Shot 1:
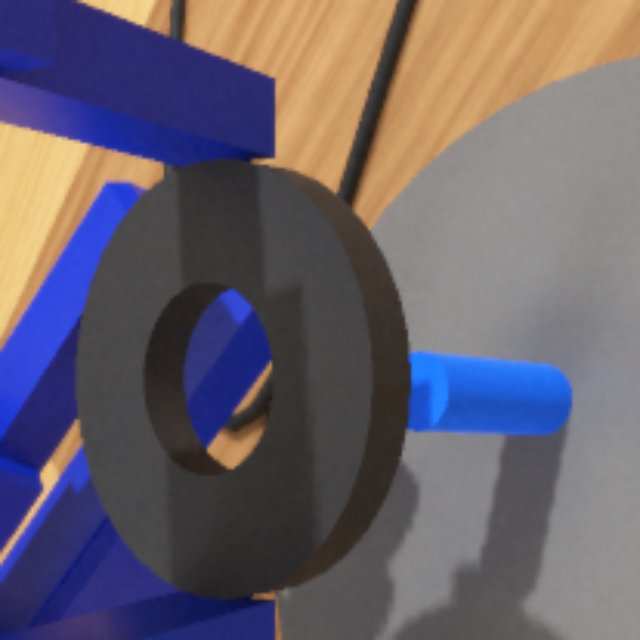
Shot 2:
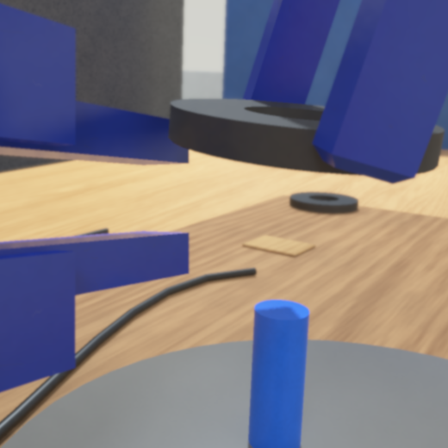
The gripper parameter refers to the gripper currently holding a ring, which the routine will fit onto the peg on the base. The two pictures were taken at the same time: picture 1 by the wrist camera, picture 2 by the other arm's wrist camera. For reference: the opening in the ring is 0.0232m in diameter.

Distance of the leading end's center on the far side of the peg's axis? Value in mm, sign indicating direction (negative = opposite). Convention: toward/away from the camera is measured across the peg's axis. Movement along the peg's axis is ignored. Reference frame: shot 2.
0.4
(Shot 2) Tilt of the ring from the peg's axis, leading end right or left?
Left
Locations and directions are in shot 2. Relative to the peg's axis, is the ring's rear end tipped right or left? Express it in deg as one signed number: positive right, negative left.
3.8
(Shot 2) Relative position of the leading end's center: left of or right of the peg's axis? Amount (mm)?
1.4 mm right
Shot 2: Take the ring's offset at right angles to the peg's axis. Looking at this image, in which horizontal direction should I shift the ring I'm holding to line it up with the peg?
To the left.
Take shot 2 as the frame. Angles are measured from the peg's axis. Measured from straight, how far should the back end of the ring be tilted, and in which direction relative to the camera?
1.9°, away from the camera
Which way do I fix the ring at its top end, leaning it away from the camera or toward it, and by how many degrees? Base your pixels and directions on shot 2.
Away from the camera, 1.9°
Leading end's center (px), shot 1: (245, 379)
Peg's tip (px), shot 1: (417, 391)
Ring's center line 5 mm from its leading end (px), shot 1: (215, 379)
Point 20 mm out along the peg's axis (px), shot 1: (318, 384)
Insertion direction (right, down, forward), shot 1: [0.75, 0.05, 0.66]
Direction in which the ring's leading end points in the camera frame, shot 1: [0.71, 0.00, 0.70]
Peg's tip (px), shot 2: (281, 309)
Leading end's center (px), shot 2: (298, 147)
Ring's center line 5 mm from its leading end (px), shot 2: (301, 122)
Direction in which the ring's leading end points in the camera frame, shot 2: [-0.08, 0.97, 0.24]
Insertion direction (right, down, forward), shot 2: [-0.02, 0.98, 0.20]
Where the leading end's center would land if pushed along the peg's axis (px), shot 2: (288, 309)
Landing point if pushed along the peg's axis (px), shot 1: (425, 391)
